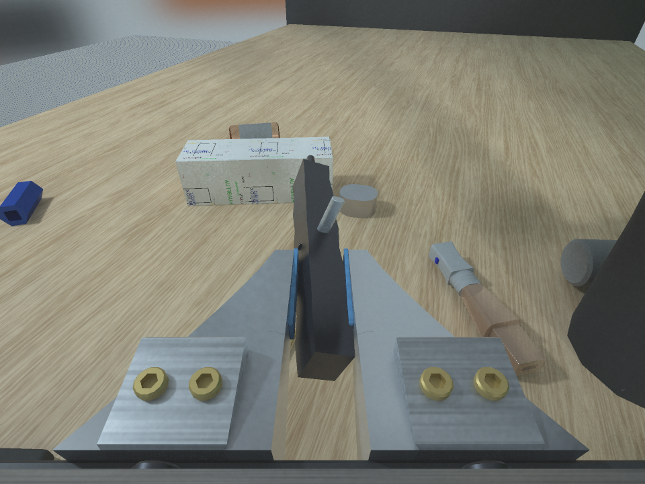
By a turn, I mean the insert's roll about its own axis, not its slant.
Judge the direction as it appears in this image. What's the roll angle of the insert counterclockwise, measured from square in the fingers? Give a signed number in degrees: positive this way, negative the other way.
-20

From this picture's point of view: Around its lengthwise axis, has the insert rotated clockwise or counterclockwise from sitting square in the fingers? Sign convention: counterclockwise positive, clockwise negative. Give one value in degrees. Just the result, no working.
-20

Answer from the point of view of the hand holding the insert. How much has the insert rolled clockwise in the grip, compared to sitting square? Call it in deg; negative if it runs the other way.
20

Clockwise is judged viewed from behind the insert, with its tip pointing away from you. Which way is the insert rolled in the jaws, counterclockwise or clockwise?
clockwise
